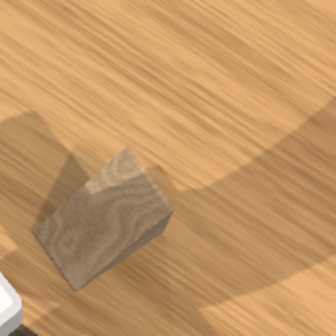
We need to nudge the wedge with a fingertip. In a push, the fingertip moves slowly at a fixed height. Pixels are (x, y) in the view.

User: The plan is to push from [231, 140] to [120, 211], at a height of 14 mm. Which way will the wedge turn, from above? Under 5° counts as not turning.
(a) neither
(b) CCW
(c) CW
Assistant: a
